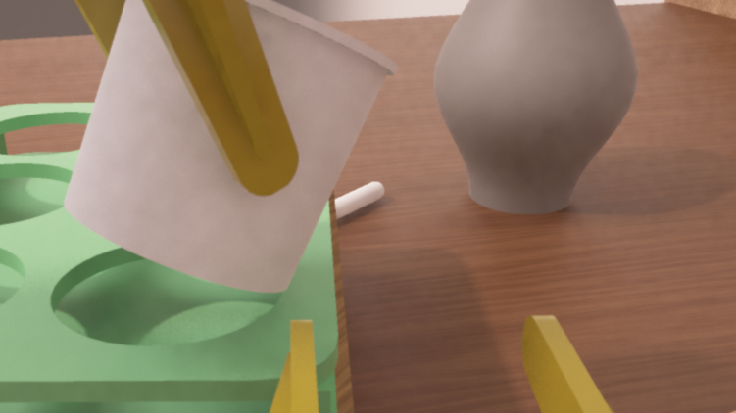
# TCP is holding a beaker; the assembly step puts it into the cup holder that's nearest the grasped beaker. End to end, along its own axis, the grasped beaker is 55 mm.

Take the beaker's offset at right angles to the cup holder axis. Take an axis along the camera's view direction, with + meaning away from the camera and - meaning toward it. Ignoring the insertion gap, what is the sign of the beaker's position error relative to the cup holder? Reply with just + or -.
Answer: -
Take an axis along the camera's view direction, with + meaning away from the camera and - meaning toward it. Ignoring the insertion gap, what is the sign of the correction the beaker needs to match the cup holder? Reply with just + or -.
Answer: +
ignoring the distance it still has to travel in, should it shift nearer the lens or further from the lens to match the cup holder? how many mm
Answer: further from the lens, 8 mm
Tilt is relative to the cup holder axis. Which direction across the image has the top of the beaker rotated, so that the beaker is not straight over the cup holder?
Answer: Right
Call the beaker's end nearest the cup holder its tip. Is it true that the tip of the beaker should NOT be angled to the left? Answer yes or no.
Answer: yes
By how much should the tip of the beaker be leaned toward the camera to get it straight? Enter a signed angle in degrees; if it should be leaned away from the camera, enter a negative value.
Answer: -10.8°
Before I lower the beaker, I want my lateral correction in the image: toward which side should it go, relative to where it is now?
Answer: The left.
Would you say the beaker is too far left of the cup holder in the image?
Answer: No
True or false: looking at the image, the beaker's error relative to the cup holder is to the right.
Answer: True
